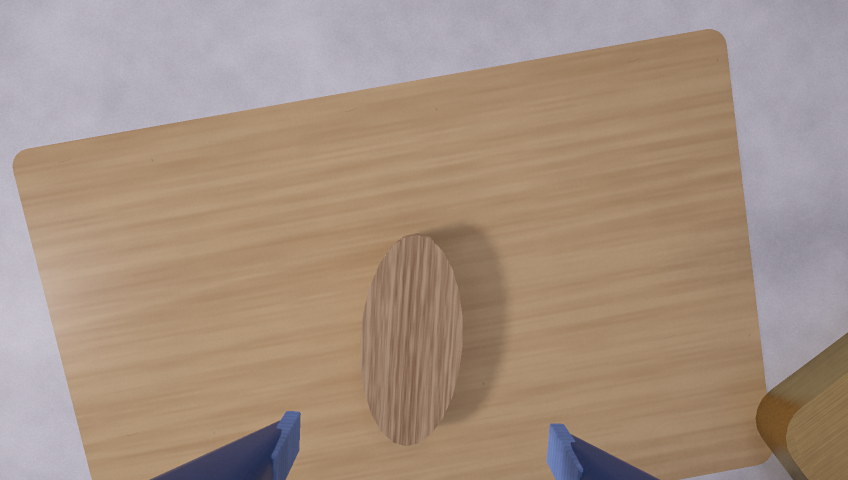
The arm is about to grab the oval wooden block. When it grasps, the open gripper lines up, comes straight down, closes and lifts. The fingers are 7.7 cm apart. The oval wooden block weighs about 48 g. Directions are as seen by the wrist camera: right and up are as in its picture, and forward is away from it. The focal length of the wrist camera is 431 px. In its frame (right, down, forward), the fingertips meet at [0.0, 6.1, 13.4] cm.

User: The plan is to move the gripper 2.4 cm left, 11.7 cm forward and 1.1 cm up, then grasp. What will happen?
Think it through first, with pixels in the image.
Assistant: Open fingertips: [317, 323] and [449, 330]
Their height above the table: -0.6 cm
Way in: a finger hits the oval wooden block at [462, 332].
Answer: A finger hits the oval wooden block on the way in.
